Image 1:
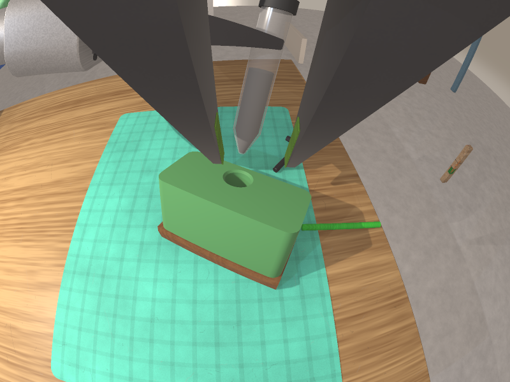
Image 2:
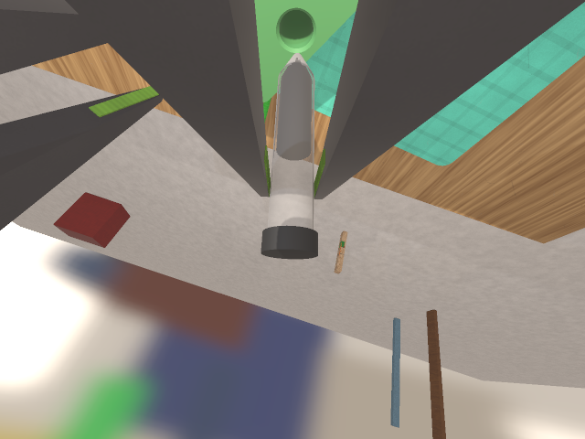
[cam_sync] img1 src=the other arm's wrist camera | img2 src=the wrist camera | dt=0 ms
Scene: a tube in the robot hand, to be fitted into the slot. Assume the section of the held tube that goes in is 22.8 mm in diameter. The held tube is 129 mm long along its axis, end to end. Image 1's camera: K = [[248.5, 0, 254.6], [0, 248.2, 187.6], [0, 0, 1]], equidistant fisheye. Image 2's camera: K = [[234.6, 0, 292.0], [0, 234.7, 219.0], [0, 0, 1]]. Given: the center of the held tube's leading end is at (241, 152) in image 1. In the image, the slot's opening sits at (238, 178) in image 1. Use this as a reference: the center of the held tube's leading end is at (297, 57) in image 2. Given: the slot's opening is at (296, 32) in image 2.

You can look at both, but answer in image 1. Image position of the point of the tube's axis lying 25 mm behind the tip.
(248, 126)
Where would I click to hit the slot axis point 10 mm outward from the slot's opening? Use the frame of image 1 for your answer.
(239, 168)
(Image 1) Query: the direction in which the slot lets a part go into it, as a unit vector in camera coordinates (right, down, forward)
[-0.17, 0.79, 0.58]
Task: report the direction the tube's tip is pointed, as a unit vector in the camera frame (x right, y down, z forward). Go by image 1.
[-0.23, 0.80, 0.56]
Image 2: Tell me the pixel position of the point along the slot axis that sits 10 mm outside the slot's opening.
(295, 41)
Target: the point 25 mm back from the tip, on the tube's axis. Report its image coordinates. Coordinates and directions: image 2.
(296, 86)
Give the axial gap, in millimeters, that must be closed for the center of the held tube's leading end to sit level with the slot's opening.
25.4 mm
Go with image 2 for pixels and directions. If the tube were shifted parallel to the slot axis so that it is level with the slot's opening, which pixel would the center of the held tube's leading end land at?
(298, 32)
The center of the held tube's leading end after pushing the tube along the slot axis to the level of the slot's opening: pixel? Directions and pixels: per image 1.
(237, 177)
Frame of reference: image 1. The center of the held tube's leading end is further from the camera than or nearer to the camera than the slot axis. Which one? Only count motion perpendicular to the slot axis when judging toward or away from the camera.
further
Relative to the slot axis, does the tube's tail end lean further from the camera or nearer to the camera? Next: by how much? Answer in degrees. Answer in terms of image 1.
further, 1°
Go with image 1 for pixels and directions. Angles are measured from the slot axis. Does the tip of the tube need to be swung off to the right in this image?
Yes.
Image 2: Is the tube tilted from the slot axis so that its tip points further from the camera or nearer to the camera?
nearer
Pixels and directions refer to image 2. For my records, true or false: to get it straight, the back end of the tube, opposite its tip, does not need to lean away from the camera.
True
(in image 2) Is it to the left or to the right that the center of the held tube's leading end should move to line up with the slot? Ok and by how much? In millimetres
left, 1.5 mm
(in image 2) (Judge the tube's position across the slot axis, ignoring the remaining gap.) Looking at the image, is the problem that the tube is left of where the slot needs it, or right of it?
It's right of it.
